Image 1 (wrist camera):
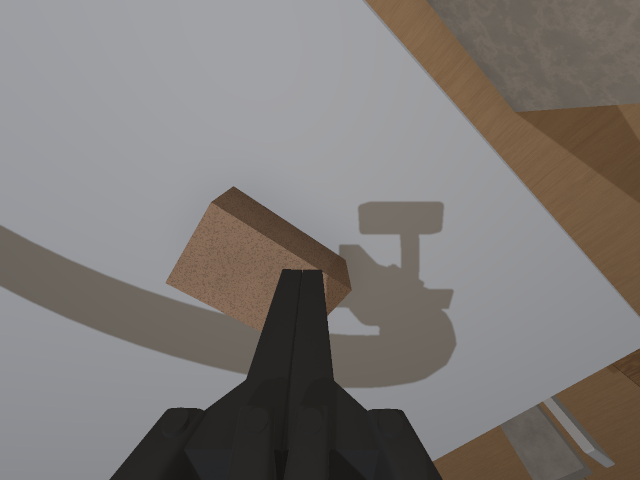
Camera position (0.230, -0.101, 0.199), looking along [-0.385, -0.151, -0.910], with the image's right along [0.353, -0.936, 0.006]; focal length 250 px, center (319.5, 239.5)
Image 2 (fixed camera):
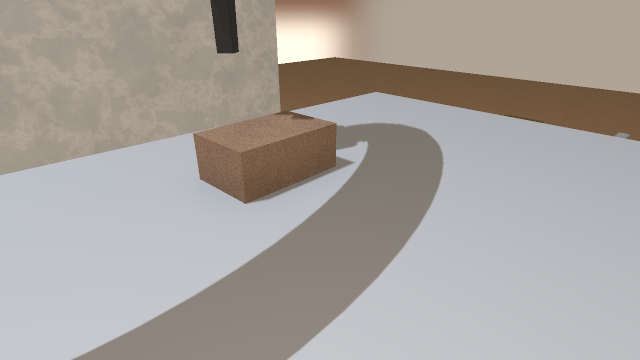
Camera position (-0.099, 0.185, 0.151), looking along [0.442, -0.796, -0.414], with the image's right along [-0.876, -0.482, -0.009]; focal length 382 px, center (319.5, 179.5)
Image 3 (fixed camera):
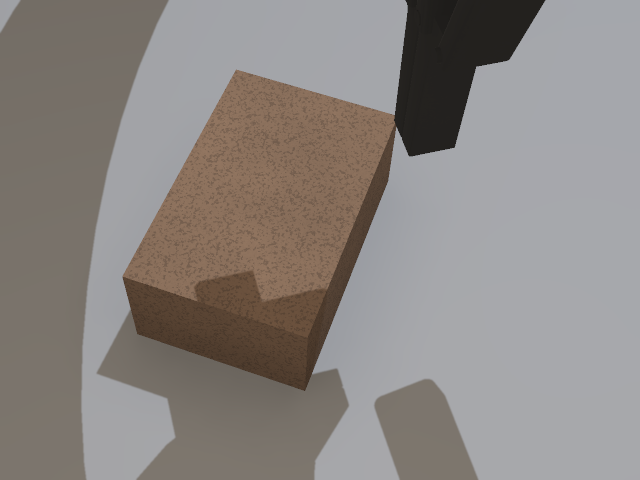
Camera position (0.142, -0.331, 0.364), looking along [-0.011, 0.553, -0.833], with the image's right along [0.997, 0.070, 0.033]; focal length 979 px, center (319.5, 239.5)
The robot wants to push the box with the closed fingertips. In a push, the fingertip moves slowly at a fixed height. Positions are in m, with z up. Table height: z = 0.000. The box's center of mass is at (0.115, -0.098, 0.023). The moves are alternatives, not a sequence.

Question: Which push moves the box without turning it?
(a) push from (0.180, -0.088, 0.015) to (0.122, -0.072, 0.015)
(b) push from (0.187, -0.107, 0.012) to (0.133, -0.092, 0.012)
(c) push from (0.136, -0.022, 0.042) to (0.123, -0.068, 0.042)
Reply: (c)

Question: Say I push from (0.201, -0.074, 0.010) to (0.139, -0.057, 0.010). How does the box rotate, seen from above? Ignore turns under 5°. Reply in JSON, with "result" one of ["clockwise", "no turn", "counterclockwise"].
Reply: {"result": "counterclockwise"}

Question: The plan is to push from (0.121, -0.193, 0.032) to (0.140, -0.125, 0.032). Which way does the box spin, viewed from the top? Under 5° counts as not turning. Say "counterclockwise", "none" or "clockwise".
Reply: counterclockwise

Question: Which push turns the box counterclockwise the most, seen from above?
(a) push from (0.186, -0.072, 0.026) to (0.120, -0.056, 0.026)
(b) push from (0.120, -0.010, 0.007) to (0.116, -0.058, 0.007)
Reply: (a)
